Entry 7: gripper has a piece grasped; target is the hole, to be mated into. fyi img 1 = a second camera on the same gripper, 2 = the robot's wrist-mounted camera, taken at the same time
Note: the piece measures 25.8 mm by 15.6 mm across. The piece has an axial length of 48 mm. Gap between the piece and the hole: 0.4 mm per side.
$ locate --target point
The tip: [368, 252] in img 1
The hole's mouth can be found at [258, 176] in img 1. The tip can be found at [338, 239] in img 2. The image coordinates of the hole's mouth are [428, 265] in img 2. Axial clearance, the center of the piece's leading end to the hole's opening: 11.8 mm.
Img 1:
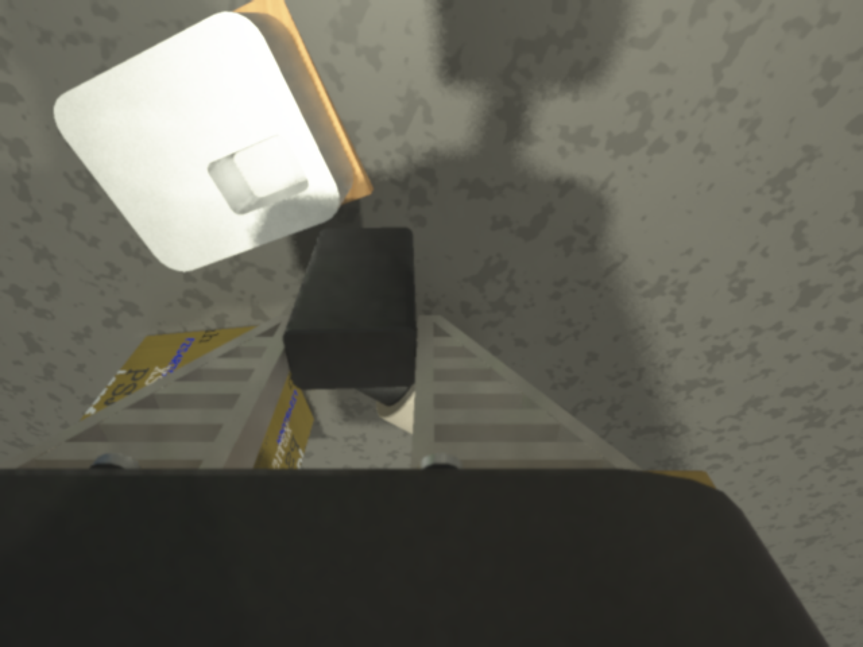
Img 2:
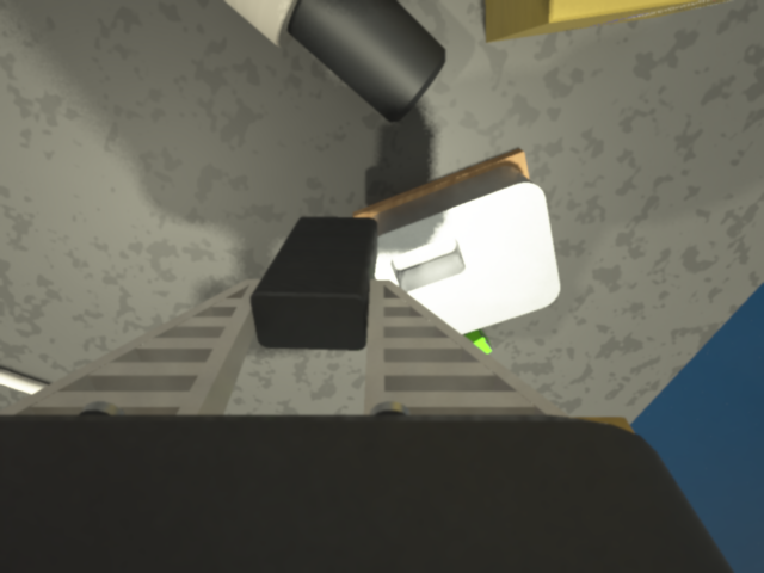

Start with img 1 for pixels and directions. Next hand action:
Tilt the piece's rear end 6 degrees left, pivoting on its tip. Twist it 21 degrees counterclockwise, as seen from its rear end. Move the piece 32.3 mm left and 17.4 mm toward the top of the picture. Then slide it straight in.
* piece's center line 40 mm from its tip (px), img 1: [355, 338]
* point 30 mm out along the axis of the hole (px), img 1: [211, 214]
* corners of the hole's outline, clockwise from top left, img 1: [202, 165], [283, 131], [312, 188], [236, 217]
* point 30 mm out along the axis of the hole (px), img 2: [442, 311]
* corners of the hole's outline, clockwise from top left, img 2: [387, 259], [456, 234], [467, 271], [402, 294]
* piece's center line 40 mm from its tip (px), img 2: [315, 305]
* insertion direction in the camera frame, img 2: [-0.05, -0.52, 0.85]
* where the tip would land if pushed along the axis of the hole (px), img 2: [339, 224]
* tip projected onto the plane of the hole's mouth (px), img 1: [374, 236]

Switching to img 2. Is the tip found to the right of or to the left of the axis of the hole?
left

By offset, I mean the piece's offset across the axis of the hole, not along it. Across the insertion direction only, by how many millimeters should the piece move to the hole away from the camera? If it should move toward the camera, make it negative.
+21.5 mm
